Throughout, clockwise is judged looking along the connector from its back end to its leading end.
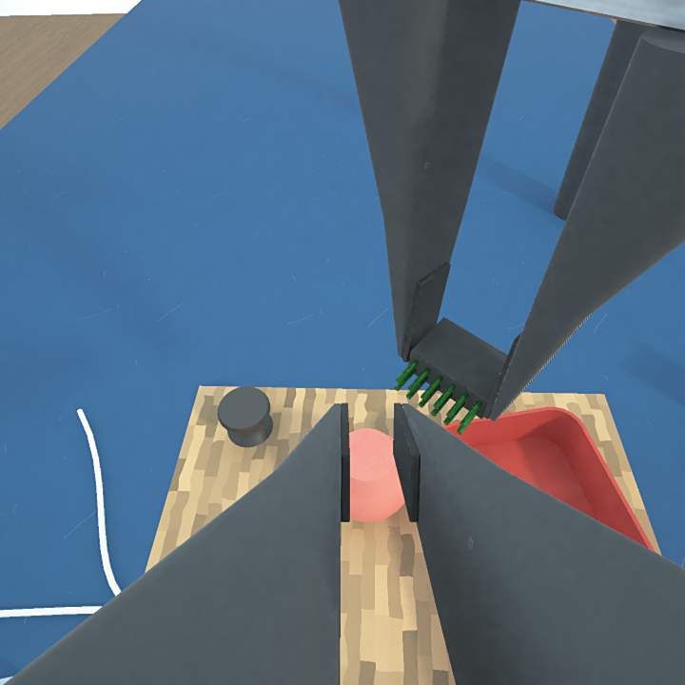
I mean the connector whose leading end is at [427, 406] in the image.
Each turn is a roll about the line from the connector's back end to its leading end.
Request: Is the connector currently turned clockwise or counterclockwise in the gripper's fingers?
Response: counterclockwise
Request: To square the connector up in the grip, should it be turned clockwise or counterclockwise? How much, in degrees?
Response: clockwise, 4°
